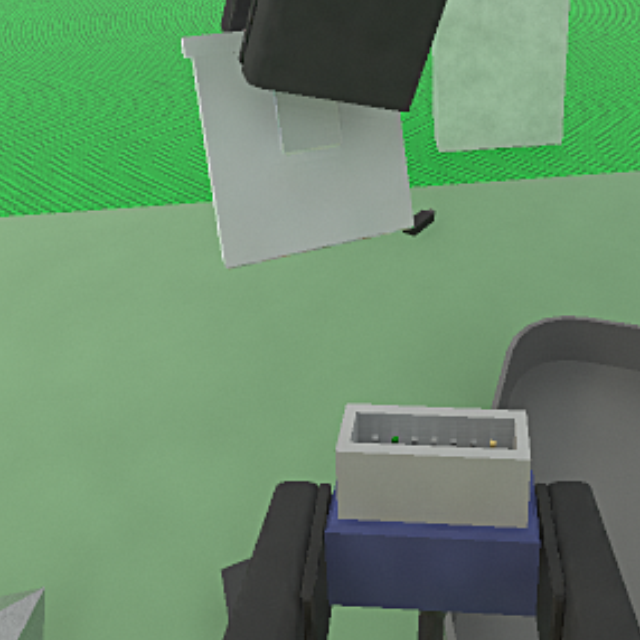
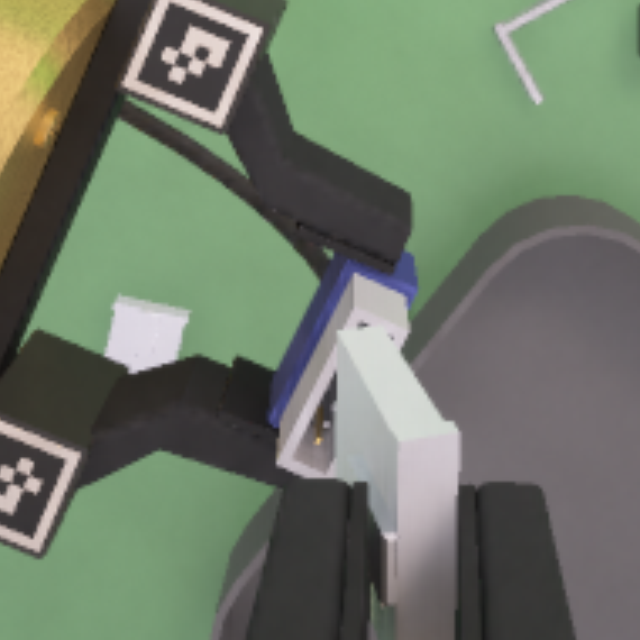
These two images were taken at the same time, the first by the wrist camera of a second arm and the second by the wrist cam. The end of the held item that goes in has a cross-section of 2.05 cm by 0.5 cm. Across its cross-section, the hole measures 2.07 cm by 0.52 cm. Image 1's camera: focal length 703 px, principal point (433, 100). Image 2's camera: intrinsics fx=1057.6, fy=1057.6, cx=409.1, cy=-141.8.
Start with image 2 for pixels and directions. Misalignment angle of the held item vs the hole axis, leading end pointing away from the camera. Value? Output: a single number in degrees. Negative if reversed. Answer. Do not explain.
2
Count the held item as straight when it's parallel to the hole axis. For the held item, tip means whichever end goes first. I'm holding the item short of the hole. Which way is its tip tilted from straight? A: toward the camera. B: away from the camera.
B
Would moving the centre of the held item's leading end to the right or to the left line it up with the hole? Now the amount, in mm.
Left, 2 mm
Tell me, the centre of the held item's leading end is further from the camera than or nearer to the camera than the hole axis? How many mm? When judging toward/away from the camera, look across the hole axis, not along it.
Nearer, 13 mm
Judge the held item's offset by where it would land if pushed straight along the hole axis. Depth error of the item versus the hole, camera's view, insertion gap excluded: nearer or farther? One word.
nearer
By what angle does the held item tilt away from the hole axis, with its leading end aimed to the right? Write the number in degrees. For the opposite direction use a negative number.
-14
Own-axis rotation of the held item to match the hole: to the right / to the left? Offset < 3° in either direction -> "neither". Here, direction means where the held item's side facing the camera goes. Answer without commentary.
Right
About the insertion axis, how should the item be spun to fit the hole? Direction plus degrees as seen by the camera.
CW 25°
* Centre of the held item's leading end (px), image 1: (320, 243)
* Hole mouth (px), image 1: (434, 430)
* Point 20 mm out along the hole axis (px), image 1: (434, 292)
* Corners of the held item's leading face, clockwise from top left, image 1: (222, 258), (400, 219), (414, 228), (226, 271)
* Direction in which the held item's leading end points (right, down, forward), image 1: [0.12, 0.99, 0.09]
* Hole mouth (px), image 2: (342, 397)
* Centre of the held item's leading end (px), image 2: (357, 422)
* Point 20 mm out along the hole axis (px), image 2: (342, 492)
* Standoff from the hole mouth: 28 mm
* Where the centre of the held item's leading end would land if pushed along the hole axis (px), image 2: (355, 301)
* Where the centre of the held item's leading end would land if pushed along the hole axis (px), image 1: (330, 452)
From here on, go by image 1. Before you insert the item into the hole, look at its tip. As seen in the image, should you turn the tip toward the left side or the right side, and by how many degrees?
The left side, 6 degrees
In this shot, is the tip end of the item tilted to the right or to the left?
It's tilted to the right.
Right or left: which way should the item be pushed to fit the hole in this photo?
It should be pushed to the right.
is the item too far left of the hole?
yes
